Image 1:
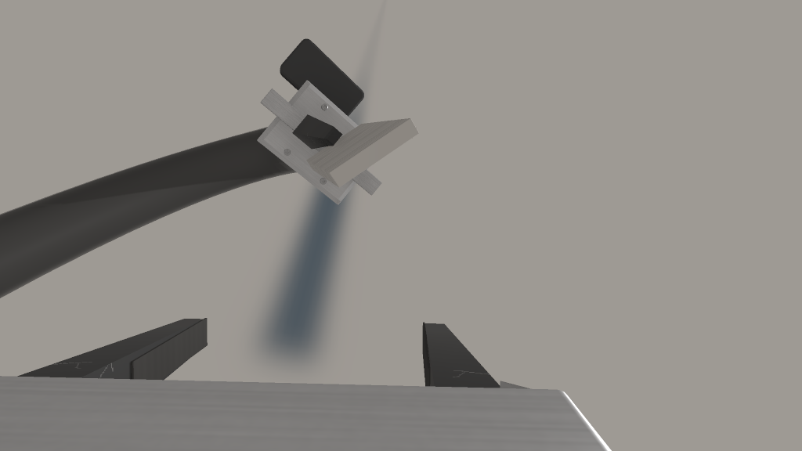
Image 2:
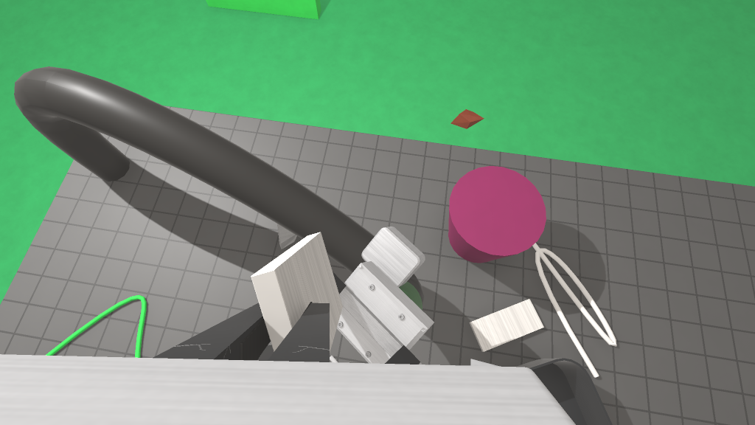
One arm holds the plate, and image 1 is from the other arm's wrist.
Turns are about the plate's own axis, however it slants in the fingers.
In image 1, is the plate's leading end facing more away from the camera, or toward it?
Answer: Toward

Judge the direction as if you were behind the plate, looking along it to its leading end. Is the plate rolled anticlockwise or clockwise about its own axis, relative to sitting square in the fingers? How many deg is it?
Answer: Anticlockwise, 17°

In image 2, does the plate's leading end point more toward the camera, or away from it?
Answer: Away
